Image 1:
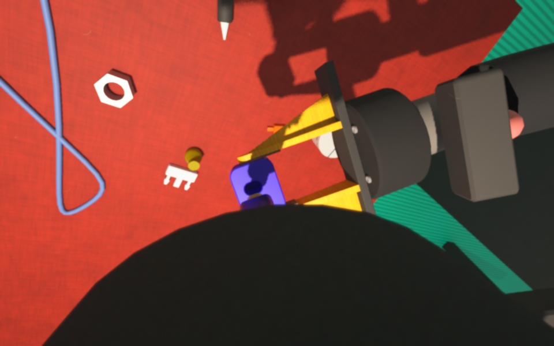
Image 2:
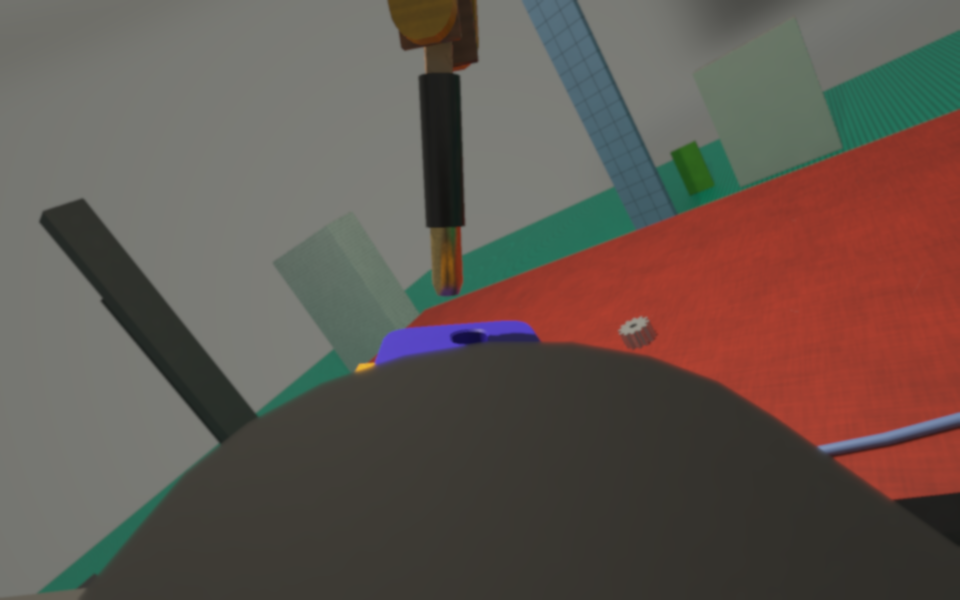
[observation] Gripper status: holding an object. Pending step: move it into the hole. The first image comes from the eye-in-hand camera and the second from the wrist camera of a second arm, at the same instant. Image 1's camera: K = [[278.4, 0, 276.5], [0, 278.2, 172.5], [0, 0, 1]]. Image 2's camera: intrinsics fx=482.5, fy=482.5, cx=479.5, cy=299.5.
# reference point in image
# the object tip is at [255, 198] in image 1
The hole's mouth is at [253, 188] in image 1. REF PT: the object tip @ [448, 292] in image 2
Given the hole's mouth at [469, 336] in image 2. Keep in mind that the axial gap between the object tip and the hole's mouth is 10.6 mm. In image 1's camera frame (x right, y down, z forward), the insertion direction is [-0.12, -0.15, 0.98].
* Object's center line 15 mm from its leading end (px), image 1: [256, 204]
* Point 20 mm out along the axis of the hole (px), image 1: [254, 195]
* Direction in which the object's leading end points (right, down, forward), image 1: [-0.11, -0.13, 0.99]
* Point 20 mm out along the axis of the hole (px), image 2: [464, 251]
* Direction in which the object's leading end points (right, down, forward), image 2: [0.03, 0.98, 0.22]
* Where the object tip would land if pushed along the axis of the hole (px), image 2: [451, 337]
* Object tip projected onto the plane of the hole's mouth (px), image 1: [254, 194]

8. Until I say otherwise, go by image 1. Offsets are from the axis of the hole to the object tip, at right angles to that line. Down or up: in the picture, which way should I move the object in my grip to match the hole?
up

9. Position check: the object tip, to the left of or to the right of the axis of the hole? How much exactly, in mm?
1 mm right

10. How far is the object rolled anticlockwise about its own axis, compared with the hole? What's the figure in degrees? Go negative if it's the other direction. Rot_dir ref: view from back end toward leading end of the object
-0.1

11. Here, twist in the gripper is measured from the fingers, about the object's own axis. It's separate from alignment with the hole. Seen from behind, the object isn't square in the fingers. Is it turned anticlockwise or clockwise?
anticlockwise

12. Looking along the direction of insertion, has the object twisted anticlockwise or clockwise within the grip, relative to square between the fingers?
anticlockwise

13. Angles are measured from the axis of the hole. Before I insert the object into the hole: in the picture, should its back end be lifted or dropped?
Dropped

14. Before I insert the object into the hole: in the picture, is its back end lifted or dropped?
Lifted

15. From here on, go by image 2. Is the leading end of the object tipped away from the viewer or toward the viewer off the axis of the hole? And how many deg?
0.1° away

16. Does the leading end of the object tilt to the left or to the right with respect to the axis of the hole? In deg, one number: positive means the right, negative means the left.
-1.6

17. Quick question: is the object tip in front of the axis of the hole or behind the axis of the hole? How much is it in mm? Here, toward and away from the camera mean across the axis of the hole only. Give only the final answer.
0 mm
